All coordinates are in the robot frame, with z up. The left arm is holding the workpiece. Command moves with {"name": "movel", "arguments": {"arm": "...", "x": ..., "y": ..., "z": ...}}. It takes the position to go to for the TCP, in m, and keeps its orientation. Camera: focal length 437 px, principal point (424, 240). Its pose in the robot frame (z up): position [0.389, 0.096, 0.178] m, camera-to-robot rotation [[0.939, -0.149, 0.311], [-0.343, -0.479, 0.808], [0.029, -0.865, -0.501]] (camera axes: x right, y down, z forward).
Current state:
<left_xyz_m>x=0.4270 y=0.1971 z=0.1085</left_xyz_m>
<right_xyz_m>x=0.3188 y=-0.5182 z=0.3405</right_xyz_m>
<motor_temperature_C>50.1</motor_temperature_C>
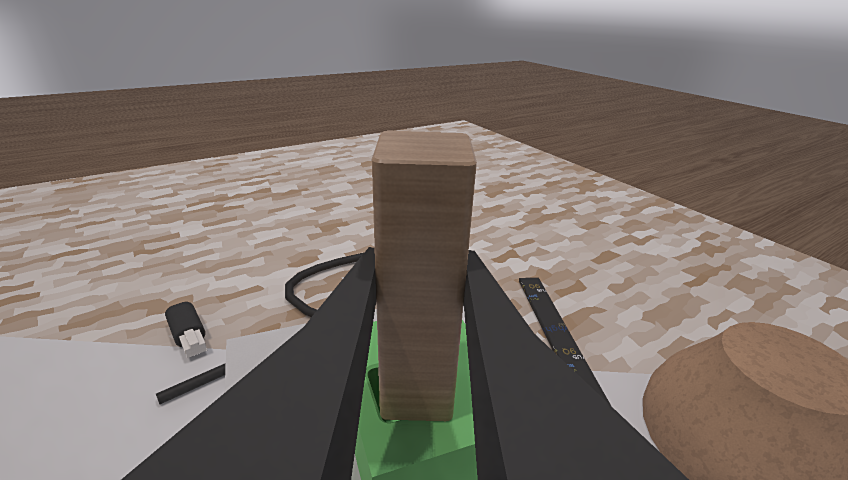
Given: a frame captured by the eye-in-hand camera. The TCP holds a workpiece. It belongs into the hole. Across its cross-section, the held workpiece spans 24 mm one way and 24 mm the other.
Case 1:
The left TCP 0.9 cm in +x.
{"name": "movel", "arguments": {"arm": "left", "x": 0.4360, "y": 0.1971, "z": 0.1085}}
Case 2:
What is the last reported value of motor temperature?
50.1 C
